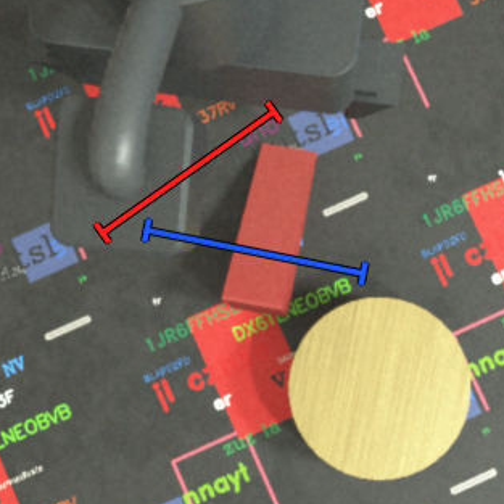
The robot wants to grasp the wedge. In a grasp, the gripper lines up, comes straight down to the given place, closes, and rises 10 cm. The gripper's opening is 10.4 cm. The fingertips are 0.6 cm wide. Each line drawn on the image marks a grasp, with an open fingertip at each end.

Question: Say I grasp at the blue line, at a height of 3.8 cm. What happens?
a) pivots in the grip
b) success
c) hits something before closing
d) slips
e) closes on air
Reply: e
